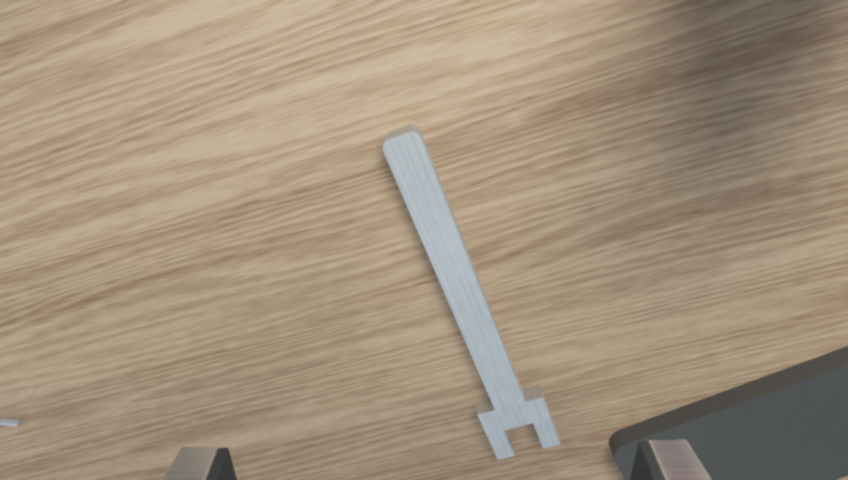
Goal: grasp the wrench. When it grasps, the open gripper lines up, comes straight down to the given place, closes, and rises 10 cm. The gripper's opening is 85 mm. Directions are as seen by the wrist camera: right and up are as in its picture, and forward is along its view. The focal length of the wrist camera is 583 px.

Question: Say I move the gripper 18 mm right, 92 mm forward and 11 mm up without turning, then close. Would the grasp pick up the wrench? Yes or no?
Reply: No

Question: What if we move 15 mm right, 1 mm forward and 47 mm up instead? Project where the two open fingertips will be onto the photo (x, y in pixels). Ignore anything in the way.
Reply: (306, 245) and (700, 239)

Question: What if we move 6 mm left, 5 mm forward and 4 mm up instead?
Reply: (213, 439) and (596, 434)
